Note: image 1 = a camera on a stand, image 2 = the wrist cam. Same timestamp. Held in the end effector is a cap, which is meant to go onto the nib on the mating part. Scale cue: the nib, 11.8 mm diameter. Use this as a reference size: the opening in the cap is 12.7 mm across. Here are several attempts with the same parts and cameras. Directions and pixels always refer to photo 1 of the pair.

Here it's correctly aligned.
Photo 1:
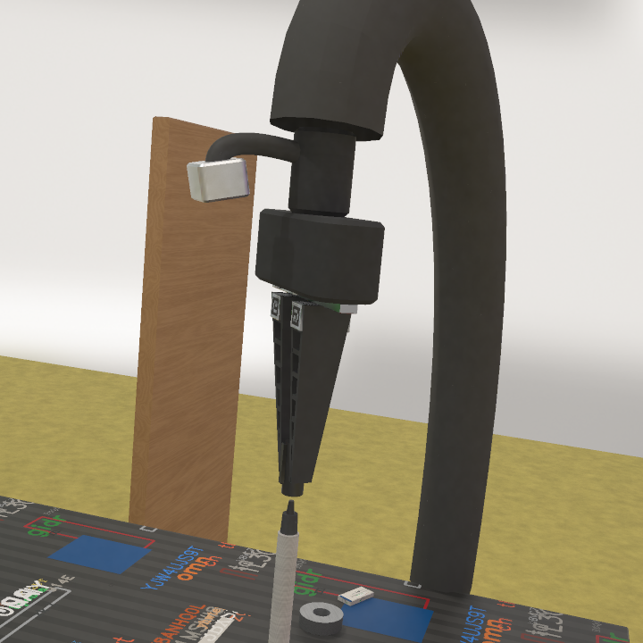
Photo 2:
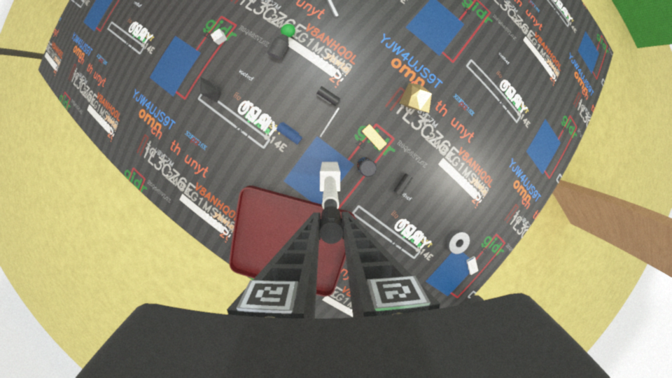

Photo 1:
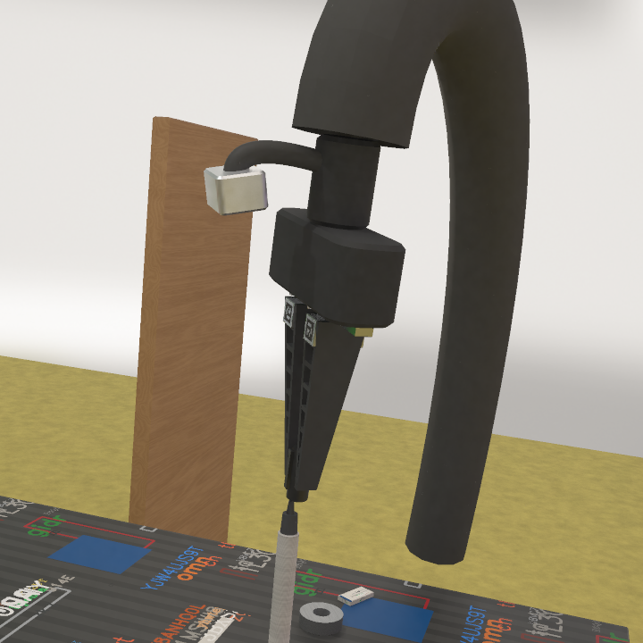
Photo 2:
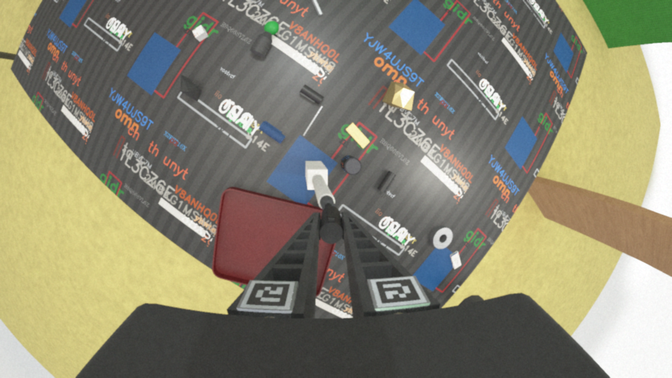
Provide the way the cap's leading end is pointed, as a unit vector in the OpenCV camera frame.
[-0.13, 0.96, 0.25]
